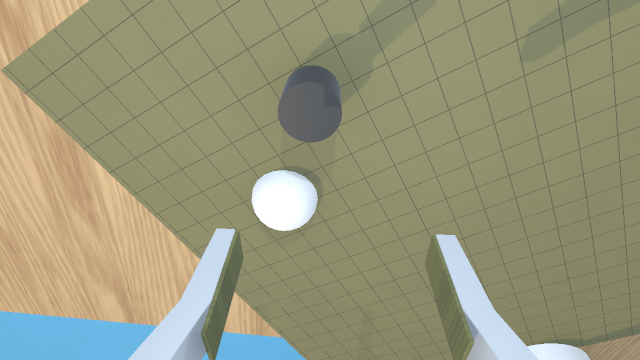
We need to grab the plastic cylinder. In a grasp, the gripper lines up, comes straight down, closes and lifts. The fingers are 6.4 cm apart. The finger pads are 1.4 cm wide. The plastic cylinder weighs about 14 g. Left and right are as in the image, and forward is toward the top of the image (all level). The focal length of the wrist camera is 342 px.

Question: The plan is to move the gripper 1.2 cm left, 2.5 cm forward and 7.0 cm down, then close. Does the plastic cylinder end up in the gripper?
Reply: Yes.

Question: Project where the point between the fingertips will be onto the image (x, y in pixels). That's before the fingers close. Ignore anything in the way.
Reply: (309, 101)

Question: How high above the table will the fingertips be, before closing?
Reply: 1.2 cm

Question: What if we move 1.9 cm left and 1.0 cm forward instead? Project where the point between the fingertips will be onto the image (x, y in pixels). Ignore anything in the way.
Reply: (276, 224)

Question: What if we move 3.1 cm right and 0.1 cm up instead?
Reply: (427, 249)

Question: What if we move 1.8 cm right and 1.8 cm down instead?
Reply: (381, 213)

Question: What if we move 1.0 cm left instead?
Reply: (305, 246)

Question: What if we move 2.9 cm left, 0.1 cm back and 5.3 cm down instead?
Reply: (272, 166)

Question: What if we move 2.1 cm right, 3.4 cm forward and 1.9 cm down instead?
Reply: (398, 133)

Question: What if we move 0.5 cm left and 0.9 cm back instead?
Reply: (319, 264)

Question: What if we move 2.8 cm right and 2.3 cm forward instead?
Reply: (428, 195)
